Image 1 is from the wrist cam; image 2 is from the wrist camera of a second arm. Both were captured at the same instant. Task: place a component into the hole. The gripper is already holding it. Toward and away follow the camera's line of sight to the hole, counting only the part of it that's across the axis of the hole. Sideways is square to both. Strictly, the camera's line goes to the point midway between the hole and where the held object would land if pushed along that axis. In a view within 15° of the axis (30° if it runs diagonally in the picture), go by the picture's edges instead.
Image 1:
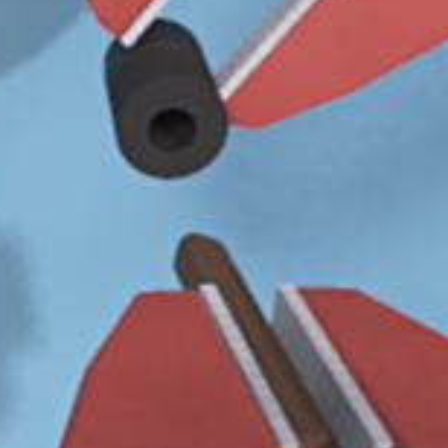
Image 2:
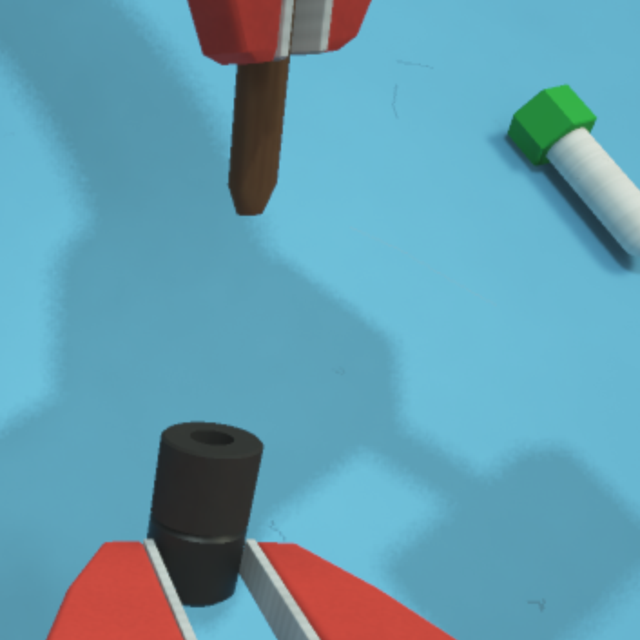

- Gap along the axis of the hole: 29.0 mm
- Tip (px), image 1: (192, 245)
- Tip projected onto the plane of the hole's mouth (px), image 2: (212, 434)
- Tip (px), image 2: (249, 213)
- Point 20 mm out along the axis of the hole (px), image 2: (236, 289)
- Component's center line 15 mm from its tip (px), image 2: (261, 75)
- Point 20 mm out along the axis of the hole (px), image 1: (193, 201)
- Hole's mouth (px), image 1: (172, 130)
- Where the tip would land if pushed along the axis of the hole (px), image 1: (162, 135)

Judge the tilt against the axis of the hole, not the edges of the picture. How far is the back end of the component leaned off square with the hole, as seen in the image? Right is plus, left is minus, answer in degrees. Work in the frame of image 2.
-5°

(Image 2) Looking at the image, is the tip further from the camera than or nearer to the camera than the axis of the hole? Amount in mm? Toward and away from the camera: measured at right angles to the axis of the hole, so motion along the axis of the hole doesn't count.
Further, 1.4 mm

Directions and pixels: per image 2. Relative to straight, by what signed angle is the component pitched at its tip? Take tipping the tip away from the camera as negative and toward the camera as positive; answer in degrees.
-5°

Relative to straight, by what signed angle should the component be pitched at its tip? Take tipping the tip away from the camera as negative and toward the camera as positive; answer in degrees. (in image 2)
+5°
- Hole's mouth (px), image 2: (212, 437)
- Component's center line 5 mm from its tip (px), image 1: (204, 268)
